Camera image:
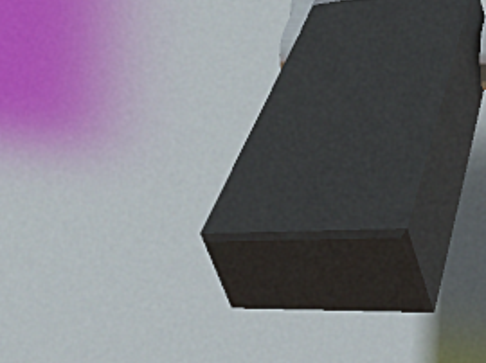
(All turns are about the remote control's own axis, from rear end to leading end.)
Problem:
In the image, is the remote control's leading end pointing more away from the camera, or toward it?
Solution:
Toward

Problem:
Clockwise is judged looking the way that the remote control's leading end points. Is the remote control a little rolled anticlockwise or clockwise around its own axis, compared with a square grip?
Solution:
Clockwise

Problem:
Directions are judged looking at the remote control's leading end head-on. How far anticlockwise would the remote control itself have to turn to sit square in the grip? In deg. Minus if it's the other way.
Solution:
-9
